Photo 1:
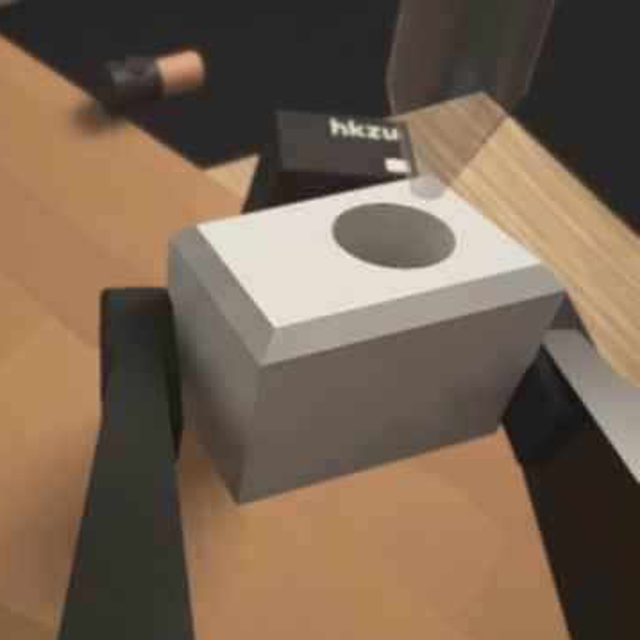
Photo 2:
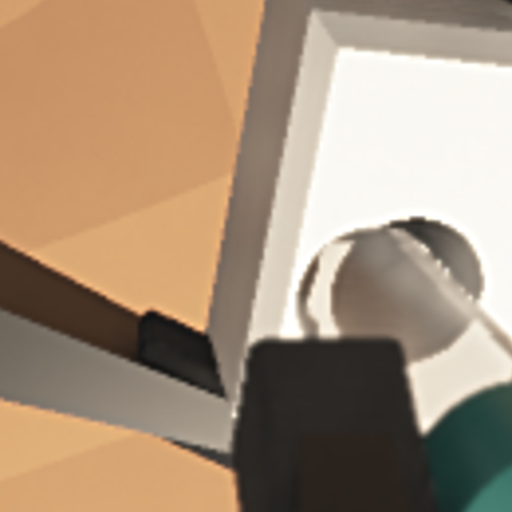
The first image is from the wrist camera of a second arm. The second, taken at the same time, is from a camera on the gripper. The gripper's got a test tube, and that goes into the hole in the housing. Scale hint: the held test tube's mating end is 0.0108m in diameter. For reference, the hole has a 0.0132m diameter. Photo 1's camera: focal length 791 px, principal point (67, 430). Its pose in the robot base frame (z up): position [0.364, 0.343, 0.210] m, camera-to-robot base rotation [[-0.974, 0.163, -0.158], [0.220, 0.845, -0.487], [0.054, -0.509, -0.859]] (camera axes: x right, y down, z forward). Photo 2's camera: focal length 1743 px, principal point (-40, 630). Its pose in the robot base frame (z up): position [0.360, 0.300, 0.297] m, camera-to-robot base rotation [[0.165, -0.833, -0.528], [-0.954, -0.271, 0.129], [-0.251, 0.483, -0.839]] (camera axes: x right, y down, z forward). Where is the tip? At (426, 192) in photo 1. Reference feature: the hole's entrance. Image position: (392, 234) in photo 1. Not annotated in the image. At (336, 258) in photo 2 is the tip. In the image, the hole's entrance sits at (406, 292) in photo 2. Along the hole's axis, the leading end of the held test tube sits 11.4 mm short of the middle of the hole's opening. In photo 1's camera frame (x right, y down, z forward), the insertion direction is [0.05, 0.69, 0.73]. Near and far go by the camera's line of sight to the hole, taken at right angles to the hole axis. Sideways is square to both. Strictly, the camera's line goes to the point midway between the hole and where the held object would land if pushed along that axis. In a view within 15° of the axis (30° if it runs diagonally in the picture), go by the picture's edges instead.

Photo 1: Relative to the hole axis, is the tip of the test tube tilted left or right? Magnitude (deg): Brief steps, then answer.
Tip at (426, 192)
10 mm back along its center line: (455, 80)
If it were straight, that would be at (460, 82)
The difference has a component of 5.5 px left
At about 12.99 px/mm, that's 5.5 / 12.99 = 0.4 mm
Its back end leans asin(0.4 / 10) = 2° that way, so its tip points right
So: Right, 2°
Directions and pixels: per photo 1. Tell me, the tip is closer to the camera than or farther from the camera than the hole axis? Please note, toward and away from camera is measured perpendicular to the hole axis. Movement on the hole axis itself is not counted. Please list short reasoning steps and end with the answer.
Photo 1: tip at (426, 192), hole at (392, 234)
Photo 2: tip at (336, 258), hole at (406, 292)
Let g be the gap along the axis, d the offset away from photo 1's camera, and s the offset to the right in photo 1
s ≈ 2.0 mm
In photo 1 it looks 4.1 mm out along the axis: 0.85 g + 0.52 d - 0.01 s = 4.1
In photo 2 it looks -5.4 mm out along the axis: 0.39 g + 0.92 d + 0.08 s = -5.4
Solving: g = 11.5 mm, d = -10.9 mm
So: Closer
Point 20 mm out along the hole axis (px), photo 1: (446, 47)
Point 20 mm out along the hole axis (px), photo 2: (462, 376)
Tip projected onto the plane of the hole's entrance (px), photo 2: (312, 217)
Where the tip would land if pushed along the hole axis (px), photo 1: (395, 294)
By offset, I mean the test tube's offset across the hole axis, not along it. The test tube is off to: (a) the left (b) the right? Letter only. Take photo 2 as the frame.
a
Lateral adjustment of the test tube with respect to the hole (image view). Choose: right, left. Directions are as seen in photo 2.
Right
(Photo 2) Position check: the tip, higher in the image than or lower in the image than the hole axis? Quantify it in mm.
Higher, 6.6 mm
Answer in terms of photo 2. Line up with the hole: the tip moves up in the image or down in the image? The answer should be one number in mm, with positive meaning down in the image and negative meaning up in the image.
6.6
